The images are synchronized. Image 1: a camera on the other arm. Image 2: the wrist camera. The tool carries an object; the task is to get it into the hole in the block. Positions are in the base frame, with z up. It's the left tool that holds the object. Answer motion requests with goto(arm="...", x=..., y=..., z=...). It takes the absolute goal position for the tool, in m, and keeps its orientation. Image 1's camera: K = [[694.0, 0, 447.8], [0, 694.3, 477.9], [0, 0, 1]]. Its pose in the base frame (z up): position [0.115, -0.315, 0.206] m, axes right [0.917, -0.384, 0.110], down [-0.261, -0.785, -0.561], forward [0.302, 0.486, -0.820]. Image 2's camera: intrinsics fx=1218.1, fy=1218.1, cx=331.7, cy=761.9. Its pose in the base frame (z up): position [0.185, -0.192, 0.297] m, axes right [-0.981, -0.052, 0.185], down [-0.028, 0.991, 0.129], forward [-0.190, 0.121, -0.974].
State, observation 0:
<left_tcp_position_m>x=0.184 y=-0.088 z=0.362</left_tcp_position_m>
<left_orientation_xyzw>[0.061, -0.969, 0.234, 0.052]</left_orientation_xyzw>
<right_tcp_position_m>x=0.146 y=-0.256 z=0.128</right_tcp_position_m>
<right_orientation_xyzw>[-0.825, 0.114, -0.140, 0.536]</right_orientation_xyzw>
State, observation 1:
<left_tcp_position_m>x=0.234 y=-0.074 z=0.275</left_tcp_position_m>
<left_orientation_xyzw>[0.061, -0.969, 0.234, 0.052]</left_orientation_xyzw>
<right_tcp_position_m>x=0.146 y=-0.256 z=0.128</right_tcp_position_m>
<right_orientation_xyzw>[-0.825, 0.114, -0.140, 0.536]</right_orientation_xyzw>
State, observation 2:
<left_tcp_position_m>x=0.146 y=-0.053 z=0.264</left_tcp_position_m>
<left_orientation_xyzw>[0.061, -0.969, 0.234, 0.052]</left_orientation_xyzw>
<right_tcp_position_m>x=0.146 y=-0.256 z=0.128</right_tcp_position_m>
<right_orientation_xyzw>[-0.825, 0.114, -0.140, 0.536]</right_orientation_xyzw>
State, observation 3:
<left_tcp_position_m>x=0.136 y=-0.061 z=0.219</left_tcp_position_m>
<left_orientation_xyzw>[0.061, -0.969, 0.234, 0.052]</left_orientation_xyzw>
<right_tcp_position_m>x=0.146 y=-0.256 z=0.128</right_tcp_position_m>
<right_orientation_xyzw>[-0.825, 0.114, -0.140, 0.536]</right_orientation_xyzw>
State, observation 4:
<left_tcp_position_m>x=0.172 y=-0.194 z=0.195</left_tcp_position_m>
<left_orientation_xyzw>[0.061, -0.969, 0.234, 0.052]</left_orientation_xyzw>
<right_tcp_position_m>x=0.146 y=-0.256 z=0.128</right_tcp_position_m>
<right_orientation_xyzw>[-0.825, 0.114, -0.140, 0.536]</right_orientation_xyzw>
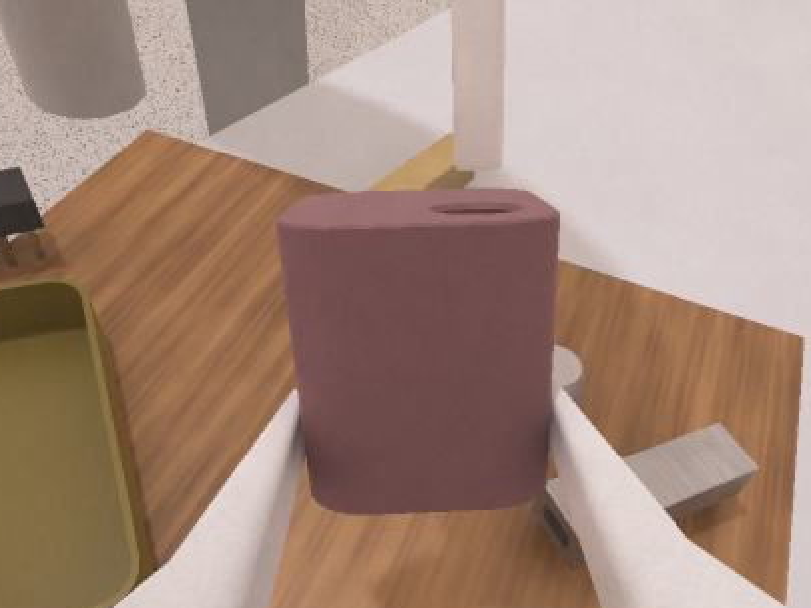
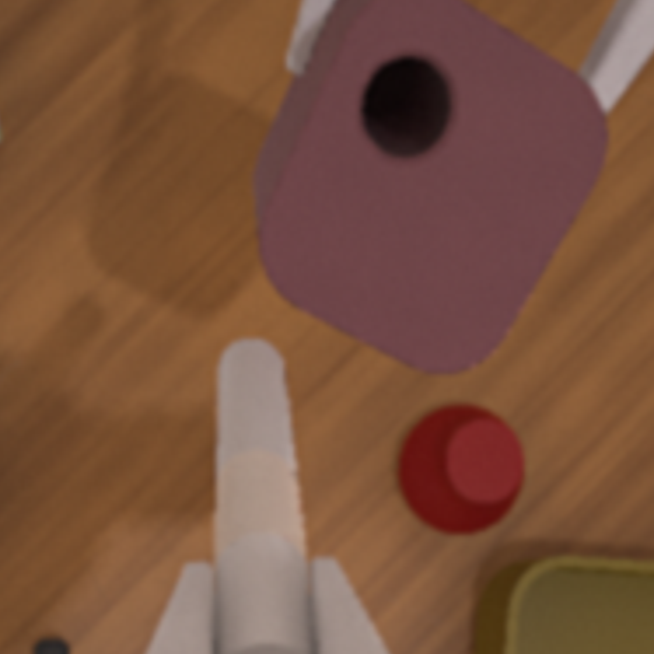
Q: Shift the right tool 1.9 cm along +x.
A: goto(arm="right", x=0.165, y=-0.256, z=0.128)
